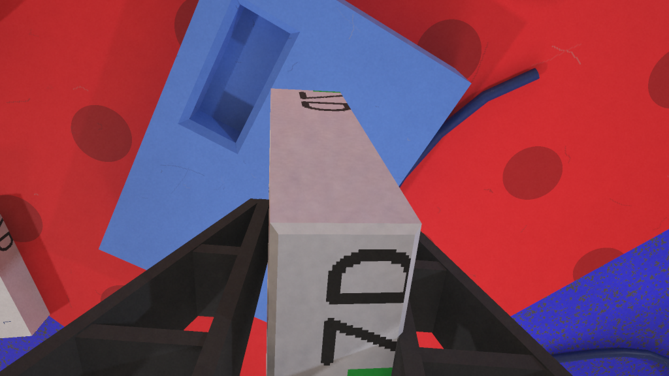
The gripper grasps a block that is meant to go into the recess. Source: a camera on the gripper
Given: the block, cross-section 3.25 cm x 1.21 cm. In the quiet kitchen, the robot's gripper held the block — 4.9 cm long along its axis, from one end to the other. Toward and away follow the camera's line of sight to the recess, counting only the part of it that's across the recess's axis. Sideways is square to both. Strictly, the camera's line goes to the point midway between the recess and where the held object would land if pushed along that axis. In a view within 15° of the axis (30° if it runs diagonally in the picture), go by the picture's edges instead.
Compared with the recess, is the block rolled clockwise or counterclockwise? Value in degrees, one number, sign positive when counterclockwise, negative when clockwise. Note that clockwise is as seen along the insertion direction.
25
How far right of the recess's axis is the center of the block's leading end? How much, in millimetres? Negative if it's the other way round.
22.2
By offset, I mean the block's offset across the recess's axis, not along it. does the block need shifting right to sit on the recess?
no
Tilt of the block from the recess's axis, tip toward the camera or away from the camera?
Away
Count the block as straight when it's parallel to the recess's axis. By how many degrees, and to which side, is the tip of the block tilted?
6° to the left
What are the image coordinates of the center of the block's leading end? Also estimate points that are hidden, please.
x=301, y=174
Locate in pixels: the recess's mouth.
x=236, y=79
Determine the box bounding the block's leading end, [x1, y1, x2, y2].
[271, 91, 335, 245]
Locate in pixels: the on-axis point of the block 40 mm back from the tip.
x=322, y=315
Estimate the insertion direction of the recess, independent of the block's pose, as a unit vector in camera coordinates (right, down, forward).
[0.02, -0.44, 0.90]
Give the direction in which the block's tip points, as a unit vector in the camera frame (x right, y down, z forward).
[-0.13, -0.41, 0.90]
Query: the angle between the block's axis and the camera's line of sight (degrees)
23°
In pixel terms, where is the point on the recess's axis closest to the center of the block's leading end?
x=185, y=133
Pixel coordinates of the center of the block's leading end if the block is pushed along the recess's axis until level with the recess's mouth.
x=314, y=110
